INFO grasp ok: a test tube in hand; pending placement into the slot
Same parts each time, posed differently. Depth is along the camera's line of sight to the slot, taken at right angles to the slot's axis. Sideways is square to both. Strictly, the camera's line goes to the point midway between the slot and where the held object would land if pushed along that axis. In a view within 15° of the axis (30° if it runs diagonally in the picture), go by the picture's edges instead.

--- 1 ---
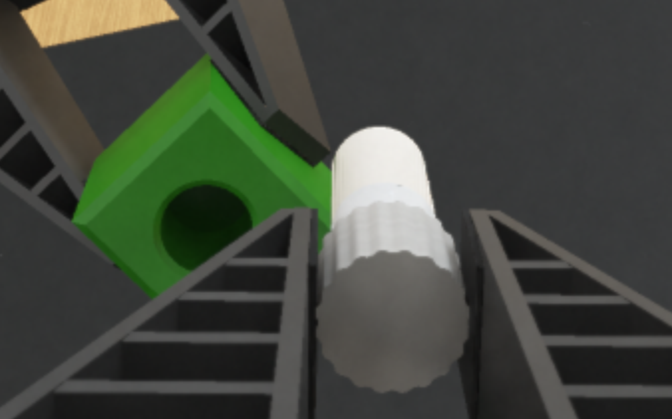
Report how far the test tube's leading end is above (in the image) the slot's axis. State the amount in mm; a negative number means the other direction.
10.2

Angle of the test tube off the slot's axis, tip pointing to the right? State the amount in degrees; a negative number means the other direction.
5

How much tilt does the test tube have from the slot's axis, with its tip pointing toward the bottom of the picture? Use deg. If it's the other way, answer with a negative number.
-4

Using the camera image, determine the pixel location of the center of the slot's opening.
[206, 231]

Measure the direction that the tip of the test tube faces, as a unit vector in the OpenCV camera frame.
[0.00, -0.31, 0.95]

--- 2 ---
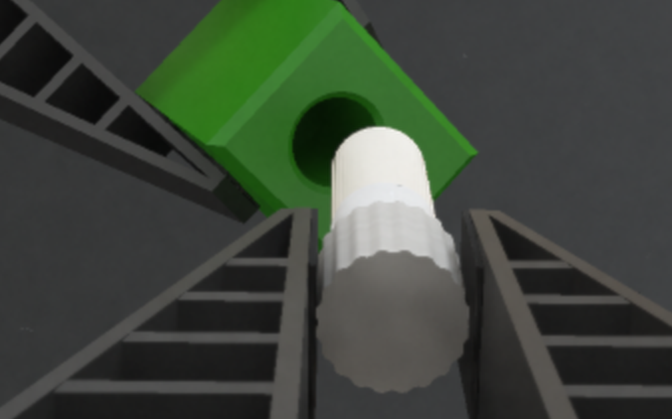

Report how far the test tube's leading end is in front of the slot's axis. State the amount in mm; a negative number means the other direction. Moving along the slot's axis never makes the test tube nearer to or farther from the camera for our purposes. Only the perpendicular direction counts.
-2.0

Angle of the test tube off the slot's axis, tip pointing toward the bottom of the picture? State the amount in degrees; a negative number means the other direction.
-14

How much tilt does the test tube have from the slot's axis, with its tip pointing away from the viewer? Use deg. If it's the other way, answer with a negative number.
17

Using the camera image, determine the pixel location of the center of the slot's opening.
[338, 143]

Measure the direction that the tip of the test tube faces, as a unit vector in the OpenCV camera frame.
[0.00, -0.31, 0.95]

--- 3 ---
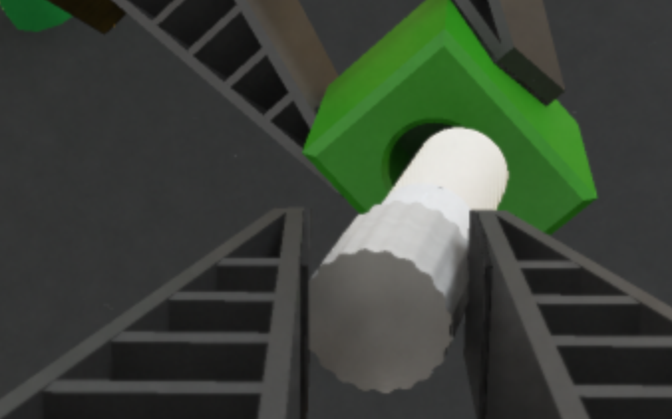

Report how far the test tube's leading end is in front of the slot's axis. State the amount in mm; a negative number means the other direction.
2.6

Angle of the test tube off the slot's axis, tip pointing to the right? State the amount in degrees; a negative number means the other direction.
9

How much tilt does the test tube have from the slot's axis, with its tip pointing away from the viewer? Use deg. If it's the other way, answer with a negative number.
0

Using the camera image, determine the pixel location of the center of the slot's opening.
[434, 169]

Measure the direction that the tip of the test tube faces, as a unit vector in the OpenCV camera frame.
[0.25, -0.30, 0.92]
